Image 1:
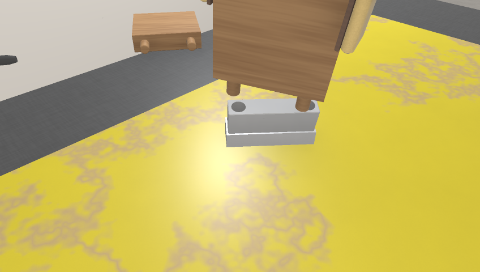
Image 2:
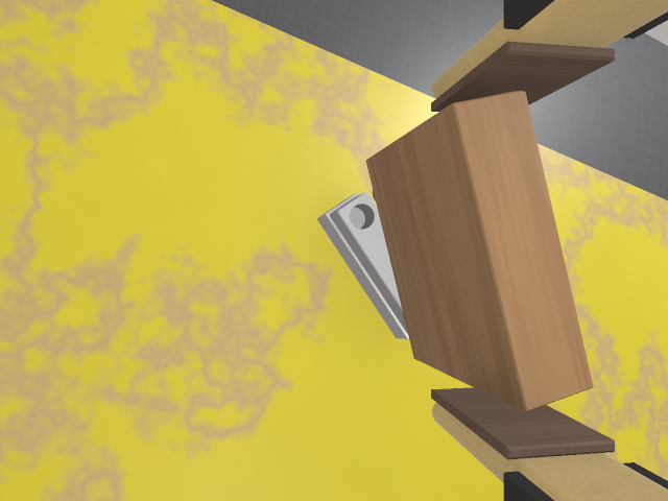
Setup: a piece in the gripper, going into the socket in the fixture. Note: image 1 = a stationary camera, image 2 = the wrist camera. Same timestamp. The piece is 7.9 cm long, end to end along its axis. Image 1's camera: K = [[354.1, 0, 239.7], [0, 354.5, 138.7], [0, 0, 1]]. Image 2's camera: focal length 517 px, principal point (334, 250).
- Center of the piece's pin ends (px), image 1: (267, 100)
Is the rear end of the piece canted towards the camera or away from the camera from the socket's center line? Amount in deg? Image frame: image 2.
4° away
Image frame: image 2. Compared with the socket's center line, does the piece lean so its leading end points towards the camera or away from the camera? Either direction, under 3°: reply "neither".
Towards
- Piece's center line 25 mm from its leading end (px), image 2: (425, 253)
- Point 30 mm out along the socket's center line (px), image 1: (279, 70)
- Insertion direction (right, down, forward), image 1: [-0.04, 0.62, 0.78]
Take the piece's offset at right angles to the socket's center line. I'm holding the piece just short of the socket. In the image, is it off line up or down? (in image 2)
up
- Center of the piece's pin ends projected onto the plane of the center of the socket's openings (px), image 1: (266, 102)
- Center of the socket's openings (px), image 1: (273, 105)
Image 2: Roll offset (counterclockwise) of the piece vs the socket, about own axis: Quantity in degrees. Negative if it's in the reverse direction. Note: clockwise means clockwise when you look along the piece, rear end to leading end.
-20
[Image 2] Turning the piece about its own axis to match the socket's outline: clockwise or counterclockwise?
Counterclockwise
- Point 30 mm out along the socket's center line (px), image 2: (422, 271)
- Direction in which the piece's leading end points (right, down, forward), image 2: [-0.23, 0.02, 0.97]
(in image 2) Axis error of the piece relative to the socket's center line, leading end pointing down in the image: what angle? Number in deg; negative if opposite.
1
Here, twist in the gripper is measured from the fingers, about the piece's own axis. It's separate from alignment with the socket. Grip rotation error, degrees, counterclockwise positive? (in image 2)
+14°
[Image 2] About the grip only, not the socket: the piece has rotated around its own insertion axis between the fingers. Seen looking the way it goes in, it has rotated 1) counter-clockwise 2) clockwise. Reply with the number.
1
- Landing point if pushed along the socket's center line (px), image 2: (396, 254)
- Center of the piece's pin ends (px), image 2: (398, 254)
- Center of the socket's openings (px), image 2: (395, 268)
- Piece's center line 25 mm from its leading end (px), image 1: (272, 68)
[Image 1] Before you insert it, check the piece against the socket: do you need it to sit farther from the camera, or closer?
Closer
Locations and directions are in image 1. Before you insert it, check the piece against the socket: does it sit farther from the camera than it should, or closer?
Farther
